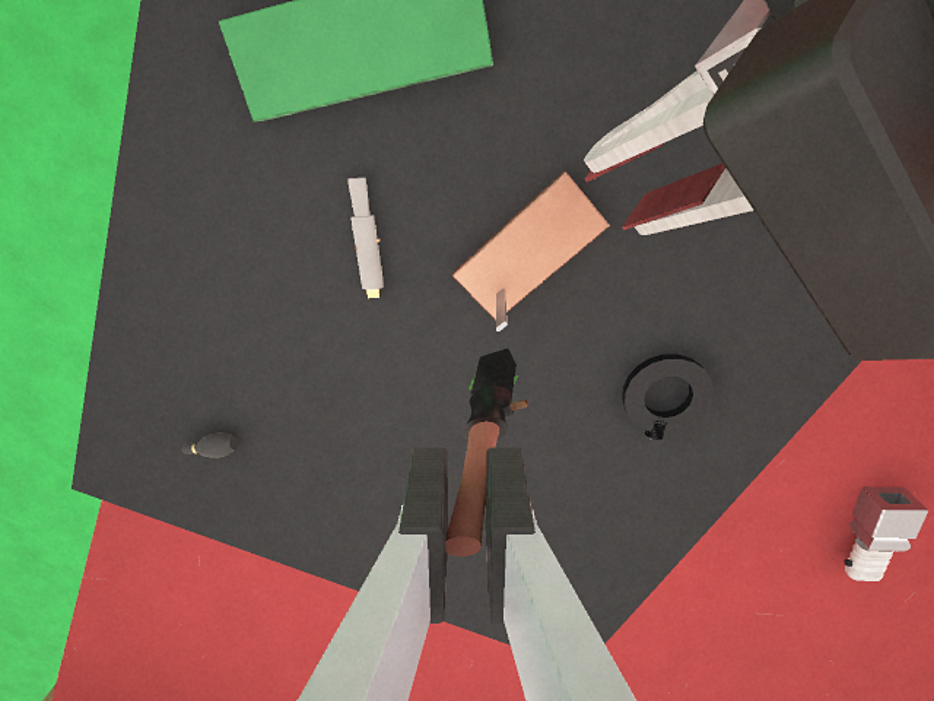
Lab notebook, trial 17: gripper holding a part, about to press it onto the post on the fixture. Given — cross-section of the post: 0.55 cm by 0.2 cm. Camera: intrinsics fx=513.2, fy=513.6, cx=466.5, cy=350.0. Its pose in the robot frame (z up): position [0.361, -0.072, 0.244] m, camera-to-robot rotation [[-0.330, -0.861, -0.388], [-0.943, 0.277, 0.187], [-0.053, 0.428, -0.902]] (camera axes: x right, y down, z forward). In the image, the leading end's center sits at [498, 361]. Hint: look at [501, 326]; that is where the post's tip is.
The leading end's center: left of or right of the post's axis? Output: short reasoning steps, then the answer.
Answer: Leading end at [498, 361], post at [501, 326]
Gap along the axis ≈ 27.5 mm
Pushed straight on, it lands at [498, 331]
Its miss has a component of 3.5 px left
Scale that way ≈ 2.45 px/mm
Offset = 3.5 / 2.45 = 1.4 mm
So: Left
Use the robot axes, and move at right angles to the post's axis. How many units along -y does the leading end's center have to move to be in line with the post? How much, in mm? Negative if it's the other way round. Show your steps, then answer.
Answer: Move right ≈ 1.4 mm, along [-0.29, -0.96, 0.00]
Move farther from the camera ≈ -1.9 mm, along [-0.96, 0.29, 0.00]
y: 1.4 × -0.96 + -1.9 × 0.29 = -1.9 mm
So: 1.9
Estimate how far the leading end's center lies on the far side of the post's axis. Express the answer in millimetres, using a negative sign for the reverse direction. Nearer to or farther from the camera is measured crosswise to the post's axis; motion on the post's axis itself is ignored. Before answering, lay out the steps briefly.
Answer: Leading end at [498, 361], post at [501, 326]
Gap along the axis ≈ 27.5 mm
Pushed straight on, it lands at [498, 331]
Its miss has a component of 4.2 px farther from the camera
Scale that way ≈ 2.25 px/mm
Offset = 4.2 / 2.25 = 1.9 mm
So: 1.9
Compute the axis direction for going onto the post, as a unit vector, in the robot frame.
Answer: [0.00, 0.00, -1.00]
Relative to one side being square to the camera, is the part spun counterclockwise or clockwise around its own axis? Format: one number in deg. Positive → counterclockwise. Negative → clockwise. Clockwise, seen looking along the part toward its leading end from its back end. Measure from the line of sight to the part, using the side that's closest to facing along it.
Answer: 33
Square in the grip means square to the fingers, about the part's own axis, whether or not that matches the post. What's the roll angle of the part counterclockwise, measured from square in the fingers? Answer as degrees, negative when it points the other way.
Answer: 25
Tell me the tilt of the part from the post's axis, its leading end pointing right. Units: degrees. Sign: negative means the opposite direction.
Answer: 6
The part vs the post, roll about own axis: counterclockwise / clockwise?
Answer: Clockwise
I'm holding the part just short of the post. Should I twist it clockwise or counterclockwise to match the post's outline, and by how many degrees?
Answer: Counterclockwise, 19 degrees.
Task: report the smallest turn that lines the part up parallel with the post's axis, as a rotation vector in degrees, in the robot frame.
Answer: [7, 3, 0]
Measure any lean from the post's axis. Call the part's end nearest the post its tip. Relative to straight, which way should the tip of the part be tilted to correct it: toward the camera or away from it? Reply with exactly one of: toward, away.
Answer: away
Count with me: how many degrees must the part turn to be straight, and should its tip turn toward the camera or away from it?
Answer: 5 degrees, away from the camera.
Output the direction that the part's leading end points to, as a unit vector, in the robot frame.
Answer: [0.05, -0.13, -0.99]
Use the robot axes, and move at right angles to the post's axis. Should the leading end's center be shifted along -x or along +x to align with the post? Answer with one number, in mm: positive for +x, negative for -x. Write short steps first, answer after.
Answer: Move right ≈ 1.4 mm, along [-0.29, -0.96, 0.00]
Move farther from the camera ≈ -1.9 mm, along [-0.96, 0.29, 0.00]
x: 1.4 × -0.29 + -1.9 × -0.96 = 1.4 mm
So: 1.4
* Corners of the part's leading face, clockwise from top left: [479, 356], [508, 347], [517, 365], [488, 374]
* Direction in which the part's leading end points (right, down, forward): [0.15, -0.51, 0.85]
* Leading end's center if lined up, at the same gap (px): [502, 356]
